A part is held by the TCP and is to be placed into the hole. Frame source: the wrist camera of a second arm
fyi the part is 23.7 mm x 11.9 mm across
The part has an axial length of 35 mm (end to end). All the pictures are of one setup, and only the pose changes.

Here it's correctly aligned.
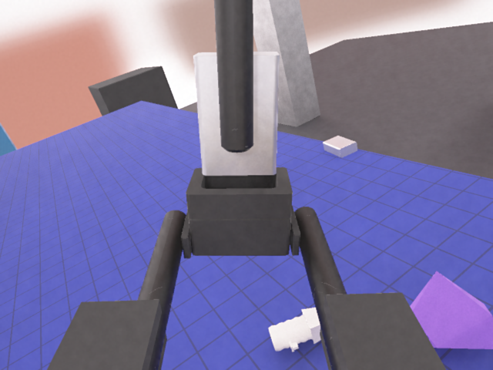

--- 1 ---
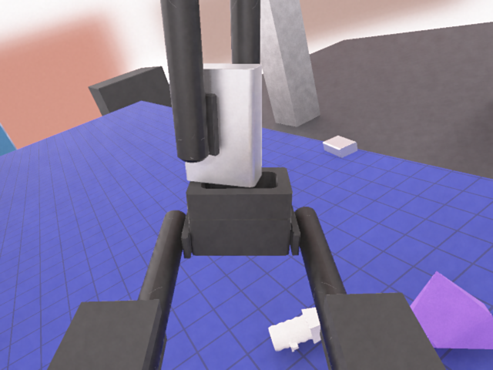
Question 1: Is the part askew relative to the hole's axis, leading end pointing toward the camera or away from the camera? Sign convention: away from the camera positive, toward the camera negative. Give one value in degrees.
0

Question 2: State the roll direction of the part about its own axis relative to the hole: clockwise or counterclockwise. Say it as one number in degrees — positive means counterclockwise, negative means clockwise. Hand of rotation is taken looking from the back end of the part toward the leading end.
-15
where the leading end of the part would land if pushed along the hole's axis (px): (224, 179)

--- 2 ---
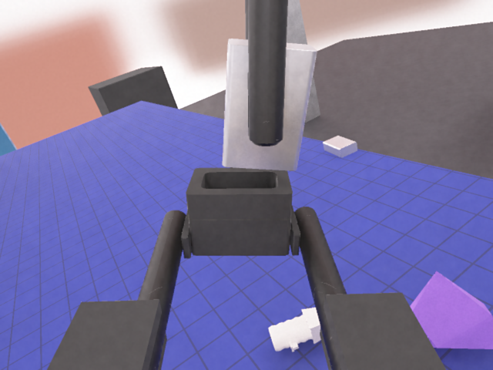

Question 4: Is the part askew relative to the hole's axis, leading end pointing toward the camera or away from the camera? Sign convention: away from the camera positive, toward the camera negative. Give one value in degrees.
4

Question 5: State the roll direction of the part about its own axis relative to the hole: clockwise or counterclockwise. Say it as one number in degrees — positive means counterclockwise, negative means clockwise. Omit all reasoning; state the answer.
2
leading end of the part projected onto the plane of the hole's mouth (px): (258, 180)

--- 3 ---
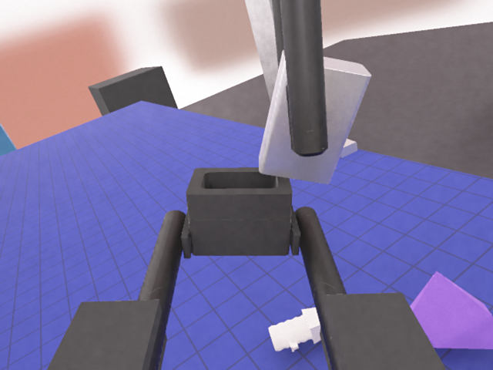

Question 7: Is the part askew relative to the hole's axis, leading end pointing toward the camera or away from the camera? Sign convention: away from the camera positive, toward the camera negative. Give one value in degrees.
9

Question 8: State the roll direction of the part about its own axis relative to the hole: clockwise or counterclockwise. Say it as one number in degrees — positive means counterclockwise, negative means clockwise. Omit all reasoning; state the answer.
0
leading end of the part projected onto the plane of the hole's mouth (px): (292, 177)
